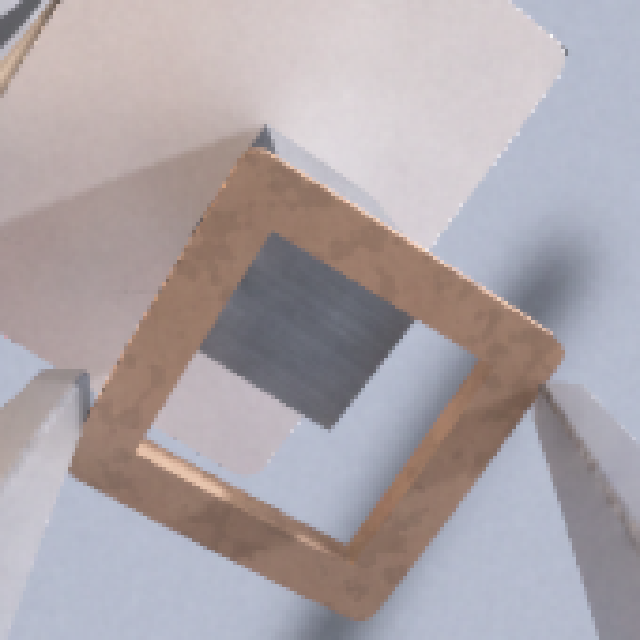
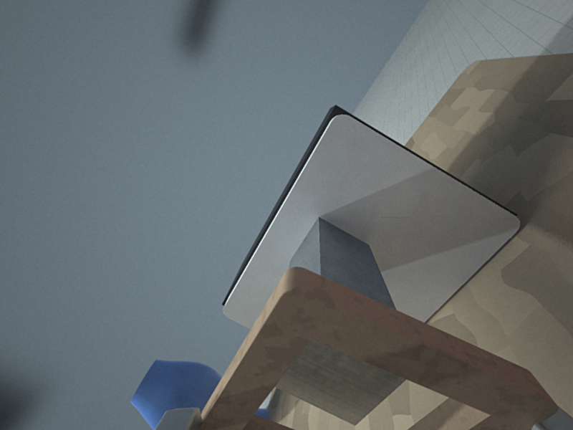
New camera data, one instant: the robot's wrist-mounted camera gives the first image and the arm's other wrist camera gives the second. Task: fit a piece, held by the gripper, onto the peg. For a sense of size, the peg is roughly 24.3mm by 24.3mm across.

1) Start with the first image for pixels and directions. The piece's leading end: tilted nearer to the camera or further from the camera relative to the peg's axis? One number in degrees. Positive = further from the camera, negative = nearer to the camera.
4
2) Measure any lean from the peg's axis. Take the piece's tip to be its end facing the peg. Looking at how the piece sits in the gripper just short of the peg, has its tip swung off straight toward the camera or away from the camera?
Its tip has swung 4° away from the camera.
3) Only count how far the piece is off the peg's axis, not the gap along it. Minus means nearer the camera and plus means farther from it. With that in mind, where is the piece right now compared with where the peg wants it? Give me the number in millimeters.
+7.0 mm
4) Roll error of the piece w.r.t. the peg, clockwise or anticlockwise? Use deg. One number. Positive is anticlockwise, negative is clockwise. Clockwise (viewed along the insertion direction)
3
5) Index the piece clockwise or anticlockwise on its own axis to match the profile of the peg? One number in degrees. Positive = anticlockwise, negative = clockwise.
-3
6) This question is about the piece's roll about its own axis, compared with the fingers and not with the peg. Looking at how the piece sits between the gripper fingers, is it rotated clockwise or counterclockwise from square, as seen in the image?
Clockwise
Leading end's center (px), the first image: [311, 395]
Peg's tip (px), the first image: [308, 309]
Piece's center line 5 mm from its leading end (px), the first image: [314, 410]
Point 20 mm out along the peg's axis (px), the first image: [324, 370]
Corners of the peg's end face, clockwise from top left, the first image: [284, 174], [442, 284], [329, 431], [172, 335]
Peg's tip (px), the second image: [340, 375]
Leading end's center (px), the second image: [345, 396]
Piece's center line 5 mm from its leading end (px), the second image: [349, 428]
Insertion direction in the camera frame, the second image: [0.10, -0.35, 0.93]
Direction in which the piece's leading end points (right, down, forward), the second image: [0.09, -0.41, 0.91]
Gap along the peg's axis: 9.7 mm
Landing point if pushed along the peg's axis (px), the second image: [340, 351]
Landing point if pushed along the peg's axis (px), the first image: [304, 364]
